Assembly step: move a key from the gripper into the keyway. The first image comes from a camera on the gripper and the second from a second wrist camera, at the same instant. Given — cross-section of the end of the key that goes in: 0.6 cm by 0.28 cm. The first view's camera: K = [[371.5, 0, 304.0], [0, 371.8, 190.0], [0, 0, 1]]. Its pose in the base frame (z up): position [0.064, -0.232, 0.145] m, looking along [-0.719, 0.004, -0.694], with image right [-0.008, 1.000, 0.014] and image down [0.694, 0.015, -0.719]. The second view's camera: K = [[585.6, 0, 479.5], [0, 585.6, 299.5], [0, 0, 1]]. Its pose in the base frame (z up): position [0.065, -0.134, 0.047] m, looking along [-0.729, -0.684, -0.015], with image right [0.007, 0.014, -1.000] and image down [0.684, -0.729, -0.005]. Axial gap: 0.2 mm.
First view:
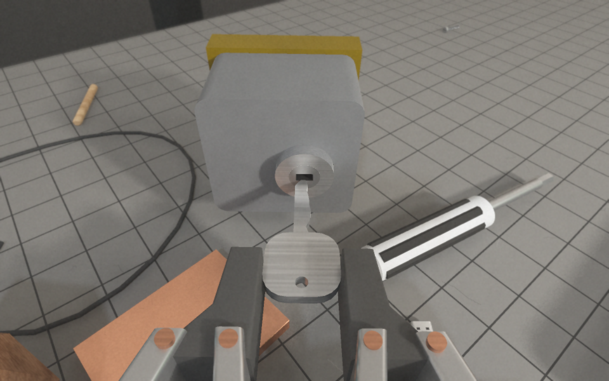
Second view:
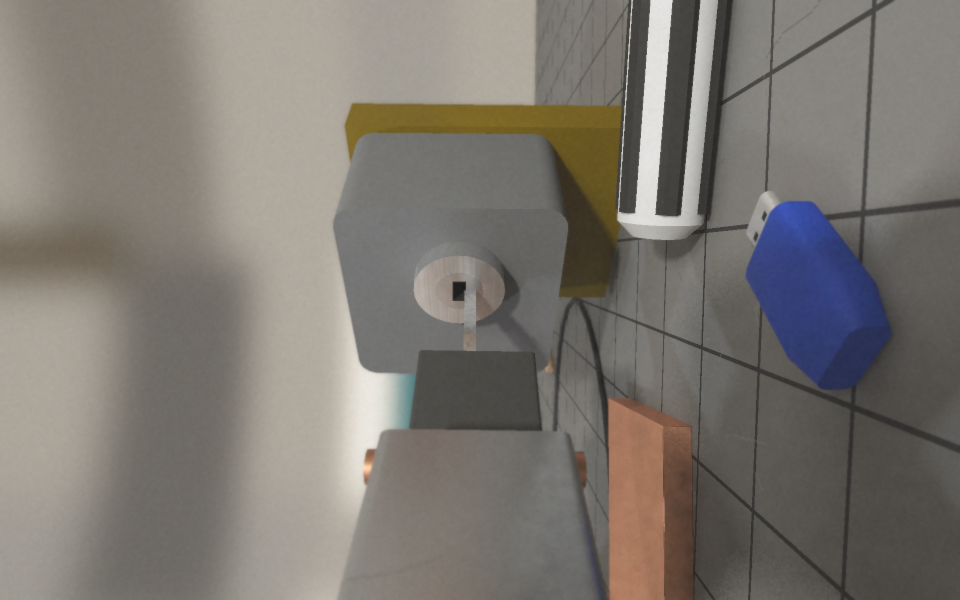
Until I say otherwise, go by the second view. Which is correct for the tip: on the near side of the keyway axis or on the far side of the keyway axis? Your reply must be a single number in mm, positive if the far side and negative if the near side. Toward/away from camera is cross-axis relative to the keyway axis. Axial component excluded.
0

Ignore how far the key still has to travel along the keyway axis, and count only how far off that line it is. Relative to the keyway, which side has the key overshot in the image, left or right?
Right

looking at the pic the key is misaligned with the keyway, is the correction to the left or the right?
to the left
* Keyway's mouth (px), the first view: [304, 177]
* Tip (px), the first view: [303, 182]
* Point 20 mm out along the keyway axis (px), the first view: [304, 216]
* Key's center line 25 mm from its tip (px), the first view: [302, 232]
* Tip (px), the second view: [470, 293]
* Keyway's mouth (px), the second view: [459, 291]
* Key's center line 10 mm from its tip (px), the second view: [470, 321]
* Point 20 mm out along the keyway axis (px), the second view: [457, 351]
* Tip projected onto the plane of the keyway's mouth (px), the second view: [470, 292]
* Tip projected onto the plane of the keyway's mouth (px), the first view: [303, 182]
